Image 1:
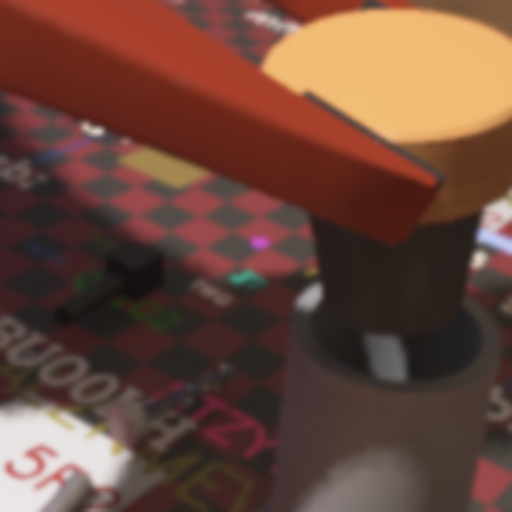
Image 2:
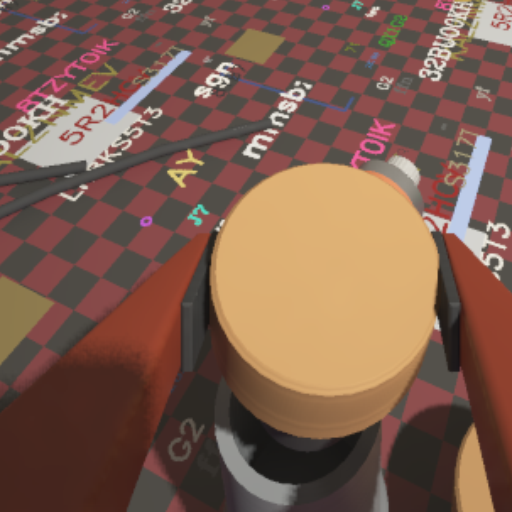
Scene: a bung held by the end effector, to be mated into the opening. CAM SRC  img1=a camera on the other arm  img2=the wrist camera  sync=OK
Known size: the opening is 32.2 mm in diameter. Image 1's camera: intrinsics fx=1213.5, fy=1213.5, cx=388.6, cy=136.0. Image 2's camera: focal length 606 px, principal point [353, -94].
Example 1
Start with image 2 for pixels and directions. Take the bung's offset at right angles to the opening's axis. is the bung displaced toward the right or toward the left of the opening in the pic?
toward the right
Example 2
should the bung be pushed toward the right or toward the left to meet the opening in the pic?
toward the left
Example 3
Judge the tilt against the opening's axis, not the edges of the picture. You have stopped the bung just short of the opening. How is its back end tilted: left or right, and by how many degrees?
Right, 6°
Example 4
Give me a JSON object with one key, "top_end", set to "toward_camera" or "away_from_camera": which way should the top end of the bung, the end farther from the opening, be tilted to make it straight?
{"top_end": "away_from_camera"}
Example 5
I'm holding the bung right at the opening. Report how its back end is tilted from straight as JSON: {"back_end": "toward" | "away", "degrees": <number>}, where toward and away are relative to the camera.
{"back_end": "toward", "degrees": 5}
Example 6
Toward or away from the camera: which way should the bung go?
Away from the camera
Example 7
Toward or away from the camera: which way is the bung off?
Toward the camera
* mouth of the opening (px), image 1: [396, 327]
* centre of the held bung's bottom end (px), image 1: [392, 290]
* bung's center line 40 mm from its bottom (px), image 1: [399, 93]
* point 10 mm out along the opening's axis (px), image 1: [404, 281]
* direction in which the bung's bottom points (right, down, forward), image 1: [-0.03, 0.86, 0.51]
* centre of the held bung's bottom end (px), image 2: [308, 379]
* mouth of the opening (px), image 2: [299, 396]
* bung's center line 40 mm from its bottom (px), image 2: [326, 273]
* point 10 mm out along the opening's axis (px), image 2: [297, 370]
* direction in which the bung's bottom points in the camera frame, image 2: [-0.12, 0.88, 0.46]
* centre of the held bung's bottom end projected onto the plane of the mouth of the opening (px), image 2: [310, 404]
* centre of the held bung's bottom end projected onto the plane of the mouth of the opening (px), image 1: [386, 333]
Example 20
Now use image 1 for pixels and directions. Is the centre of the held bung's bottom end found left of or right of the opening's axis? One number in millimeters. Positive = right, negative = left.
-1.7
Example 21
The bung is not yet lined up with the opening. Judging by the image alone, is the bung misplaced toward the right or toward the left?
Toward the left
